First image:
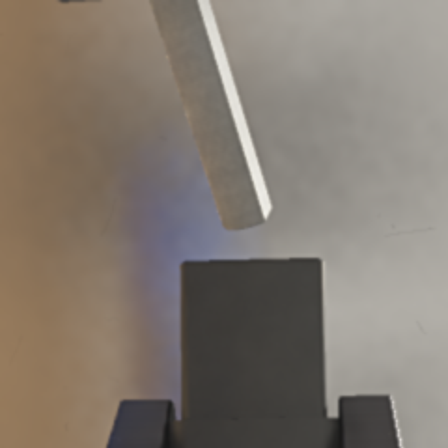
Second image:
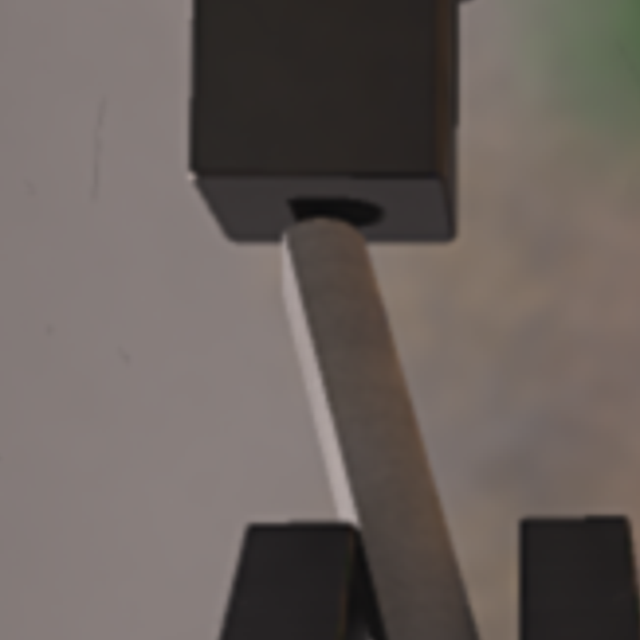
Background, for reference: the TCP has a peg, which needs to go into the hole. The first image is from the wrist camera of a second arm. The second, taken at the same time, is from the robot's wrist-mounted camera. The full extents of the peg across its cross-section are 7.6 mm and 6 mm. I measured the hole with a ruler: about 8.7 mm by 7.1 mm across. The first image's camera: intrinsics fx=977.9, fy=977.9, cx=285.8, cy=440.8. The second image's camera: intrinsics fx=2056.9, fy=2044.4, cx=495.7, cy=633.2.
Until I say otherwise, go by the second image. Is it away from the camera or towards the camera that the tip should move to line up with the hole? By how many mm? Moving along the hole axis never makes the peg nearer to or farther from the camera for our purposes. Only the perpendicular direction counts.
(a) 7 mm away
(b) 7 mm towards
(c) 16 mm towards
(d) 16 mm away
a
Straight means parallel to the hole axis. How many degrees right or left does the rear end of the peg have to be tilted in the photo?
12° left.
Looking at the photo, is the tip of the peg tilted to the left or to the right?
To the left.
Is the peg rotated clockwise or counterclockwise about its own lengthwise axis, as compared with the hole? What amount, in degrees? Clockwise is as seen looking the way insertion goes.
10° clockwise
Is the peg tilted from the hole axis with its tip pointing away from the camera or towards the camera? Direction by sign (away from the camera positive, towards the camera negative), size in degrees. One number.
31
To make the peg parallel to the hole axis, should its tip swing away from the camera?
No
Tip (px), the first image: (252, 220)
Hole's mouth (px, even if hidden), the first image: (255, 274)
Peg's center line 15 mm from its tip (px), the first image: (215, 100)
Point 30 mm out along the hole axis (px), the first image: (251, 54)
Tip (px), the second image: (313, 256)
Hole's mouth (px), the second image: (328, 213)
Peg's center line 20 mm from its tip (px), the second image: (371, 474)
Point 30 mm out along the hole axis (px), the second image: (320, 617)
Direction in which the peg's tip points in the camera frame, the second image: [-0.24, -0.81, 0.54]
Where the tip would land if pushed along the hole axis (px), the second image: (314, 183)
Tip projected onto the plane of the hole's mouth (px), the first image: (253, 261)
